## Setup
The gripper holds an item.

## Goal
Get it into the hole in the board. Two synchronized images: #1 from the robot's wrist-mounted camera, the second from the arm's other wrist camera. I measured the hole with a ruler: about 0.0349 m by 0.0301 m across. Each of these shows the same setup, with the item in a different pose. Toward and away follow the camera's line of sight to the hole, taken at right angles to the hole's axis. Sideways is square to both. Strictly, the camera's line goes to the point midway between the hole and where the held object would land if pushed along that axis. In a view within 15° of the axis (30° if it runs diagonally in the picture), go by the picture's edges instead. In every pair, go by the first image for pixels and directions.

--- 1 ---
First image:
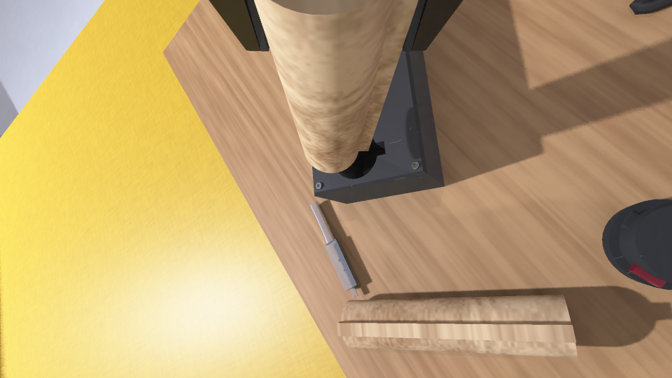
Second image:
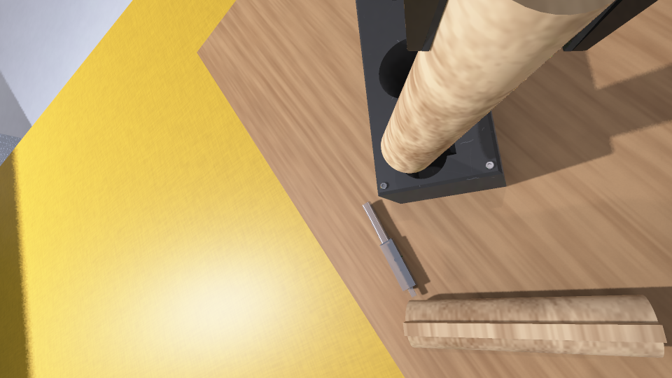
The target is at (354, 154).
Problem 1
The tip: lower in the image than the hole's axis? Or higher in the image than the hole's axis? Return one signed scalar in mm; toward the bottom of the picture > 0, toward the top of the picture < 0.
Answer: +1.7

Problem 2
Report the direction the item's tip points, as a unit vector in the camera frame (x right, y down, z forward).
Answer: [0.00, 0.17, 0.99]

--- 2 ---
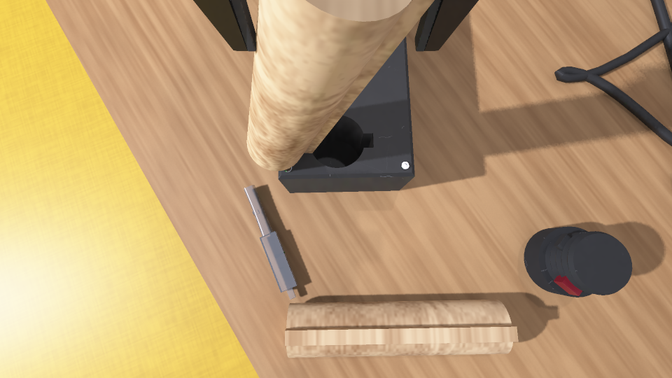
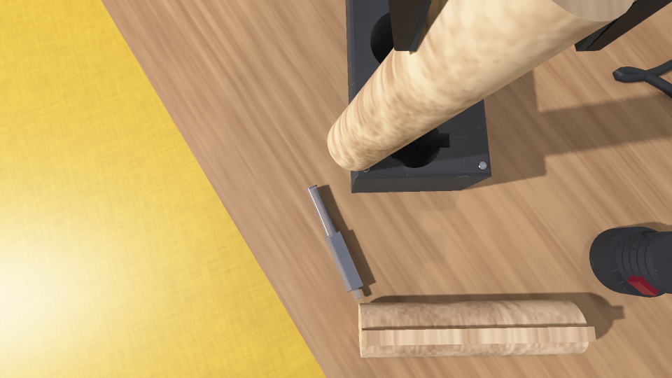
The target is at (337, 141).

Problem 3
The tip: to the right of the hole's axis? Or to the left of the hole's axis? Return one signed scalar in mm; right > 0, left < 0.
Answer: -31.9

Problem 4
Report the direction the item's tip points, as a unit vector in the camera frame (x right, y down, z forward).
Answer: [-0.27, 0.16, 0.95]

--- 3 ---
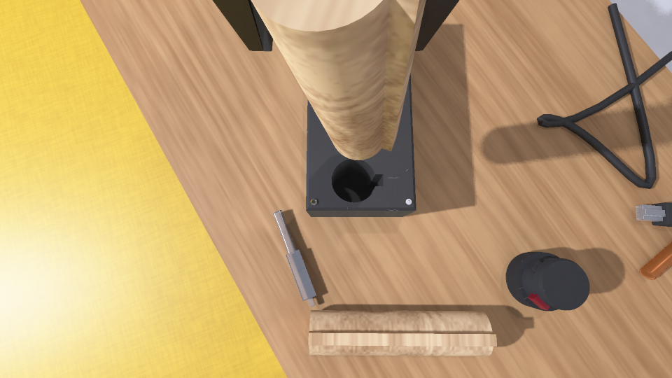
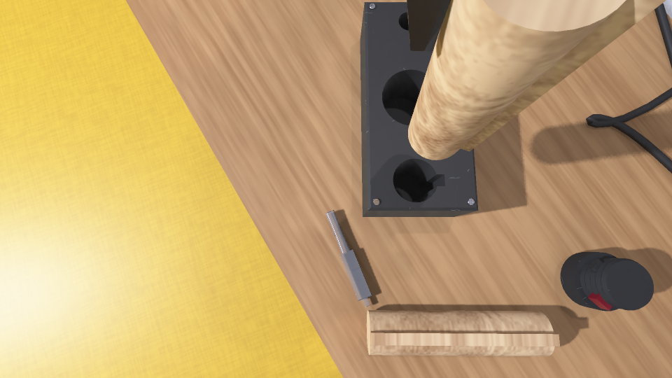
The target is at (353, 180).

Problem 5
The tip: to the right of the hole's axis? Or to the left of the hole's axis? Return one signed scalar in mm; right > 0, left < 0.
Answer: +0.3

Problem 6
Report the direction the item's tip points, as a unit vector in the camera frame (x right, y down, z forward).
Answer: [0.12, 0.10, 0.99]

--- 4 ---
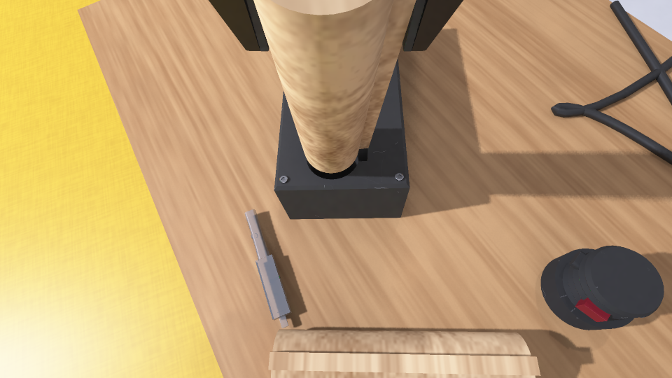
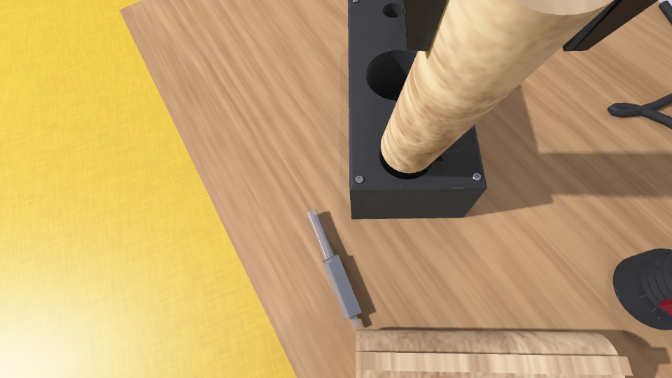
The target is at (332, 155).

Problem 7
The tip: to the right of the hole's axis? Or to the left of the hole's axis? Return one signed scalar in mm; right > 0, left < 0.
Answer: 0.0

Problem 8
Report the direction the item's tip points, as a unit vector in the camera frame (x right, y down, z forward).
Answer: [0.00, 0.17, 0.99]

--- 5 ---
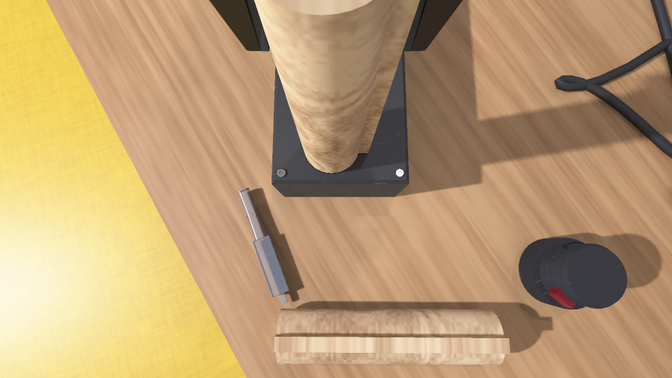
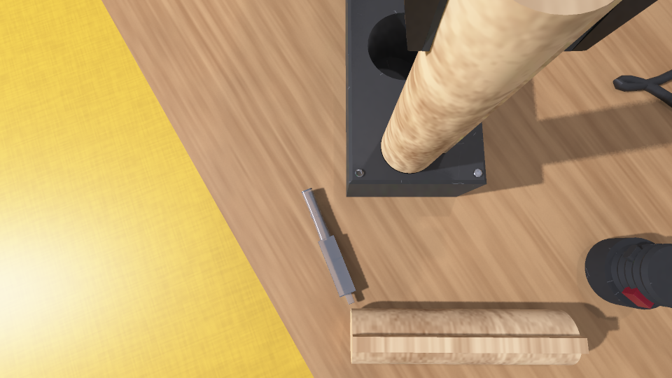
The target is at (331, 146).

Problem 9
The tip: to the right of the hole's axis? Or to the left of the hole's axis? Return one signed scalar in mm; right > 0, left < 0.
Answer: 0.0

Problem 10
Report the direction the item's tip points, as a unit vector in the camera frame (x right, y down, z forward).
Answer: [0.00, 0.17, 0.99]
